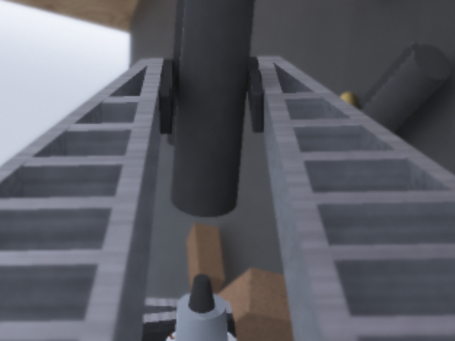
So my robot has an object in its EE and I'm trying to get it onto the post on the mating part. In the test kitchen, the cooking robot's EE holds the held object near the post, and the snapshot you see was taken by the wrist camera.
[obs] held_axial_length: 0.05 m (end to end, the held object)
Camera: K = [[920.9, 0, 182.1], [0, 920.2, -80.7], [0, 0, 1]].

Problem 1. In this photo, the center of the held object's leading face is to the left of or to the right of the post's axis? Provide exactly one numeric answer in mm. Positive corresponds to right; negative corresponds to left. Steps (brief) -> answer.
Leading end at (203, 201), post at (201, 278)
Gap along the axis ≈ 15.0 mm
Pushed straight on, it lands at (203, 268)
Its miss has a component of 1.5 px right
Scale that way ≈ 4.83 px/mm
Offset = 1.5 / 4.83 = 0.3 mm
Answer: 0.3
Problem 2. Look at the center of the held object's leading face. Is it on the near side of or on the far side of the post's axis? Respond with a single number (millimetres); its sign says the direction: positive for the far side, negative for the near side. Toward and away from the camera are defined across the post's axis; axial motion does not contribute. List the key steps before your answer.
Leading end at (203, 201), post at (201, 278)
Gap along the axis ≈ 15.0 mm
Pushed straight on, it lands at (203, 268)
Its miss has a component of 10.0 px to the far side
Scale that way ≈ 2.62 px/mm
Offset = 10.0 / 2.62 = 3.8 mm
Answer: 3.8
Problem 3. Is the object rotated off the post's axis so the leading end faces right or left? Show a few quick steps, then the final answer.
Leading end at (203, 201)
30 mm back along its center line: (214, 63)
If it were straight, that would be at (203, 61)
The difference has a component of 10.8 px right
At about 4.98 px/mm, that's 10.8 / 4.98 = 2.2 mm
Its tail end leans asin(2.2 / 30) = 4° that way, so its leading end points left
Answer: left
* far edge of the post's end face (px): (201, 273)
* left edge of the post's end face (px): (193, 278)
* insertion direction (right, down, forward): [0.00, 0.99, 0.17]
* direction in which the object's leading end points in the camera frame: [-0.07, 0.98, 0.19]
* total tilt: 4 degrees
